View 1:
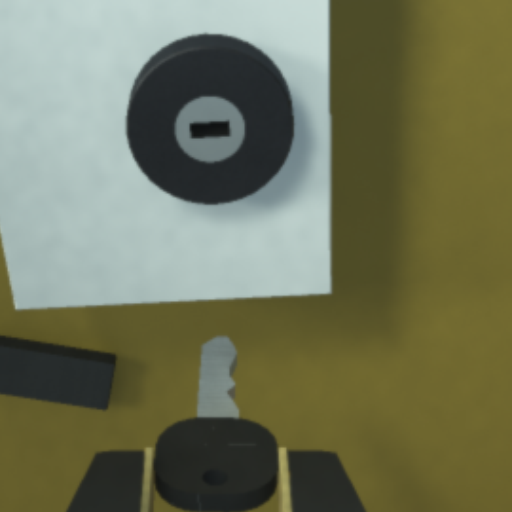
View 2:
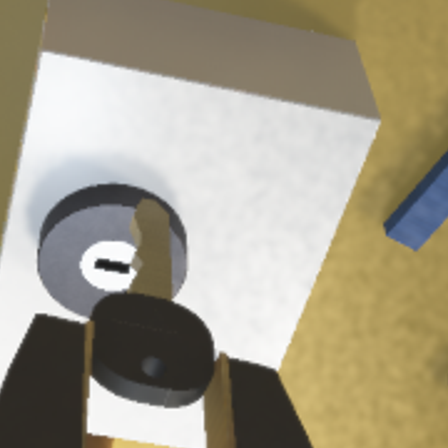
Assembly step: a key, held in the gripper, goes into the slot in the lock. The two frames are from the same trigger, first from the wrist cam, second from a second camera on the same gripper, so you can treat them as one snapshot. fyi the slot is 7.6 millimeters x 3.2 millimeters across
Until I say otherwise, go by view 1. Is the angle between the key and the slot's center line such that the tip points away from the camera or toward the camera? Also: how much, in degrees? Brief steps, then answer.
If it were straight, the key would be seen about 34° from end-on
It's seen about 32° from end-on
Its back end leans 34 - 32 = 2° toward the camera, so its tip points away from the camera
Answer: 2° away

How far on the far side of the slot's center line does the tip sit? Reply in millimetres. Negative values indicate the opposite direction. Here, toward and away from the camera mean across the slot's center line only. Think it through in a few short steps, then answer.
View 1: tip at (222, 343), slot at (210, 129)
View 2: tip at (146, 205), slot at (112, 265)
Let g be the gap along the axis, d the offset away from view 1's camera, and s the offset to the right in view 1
s ≈ 3.0 mm
In view 1 it looks 39.2 mm out along the axis: 0.39 g + 0.92 d - 0.02 s = 39.2
In view 2 it looks -10.8 mm out along the axis: 0.62 g - 0.76 d - 0.21 s = -10.8
Solving: g = 23.6 mm, d = 32.7 mm
Answer: 32.7

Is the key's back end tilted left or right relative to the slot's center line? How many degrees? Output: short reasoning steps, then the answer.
Tip at (222, 343)
30 mm back along its center line: (217, 441)
If it were straight, that would be at (221, 445)
The difference has a component of 3.9 px left
At about 6.1 px/mm, that's 3.9 / 6.1 = 0.6 mm
Its back end leans asin(0.6 / 30) = 1° that way, so its tip points right
Answer: 1° left
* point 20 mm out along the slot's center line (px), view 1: (208, 175)
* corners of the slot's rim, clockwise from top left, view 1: (189, 122), (229, 120), (230, 136), (190, 138)
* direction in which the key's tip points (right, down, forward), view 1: [0.03, -0.53, 0.85]
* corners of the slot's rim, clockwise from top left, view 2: (96, 256), (131, 263), (128, 274), (93, 268)
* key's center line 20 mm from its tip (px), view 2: (148, 279)
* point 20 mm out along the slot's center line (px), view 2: (110, 328)
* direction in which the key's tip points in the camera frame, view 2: [-0.01, -0.62, 0.79]
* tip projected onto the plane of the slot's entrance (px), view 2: (146, 135)
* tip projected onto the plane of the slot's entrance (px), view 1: (222, 278)
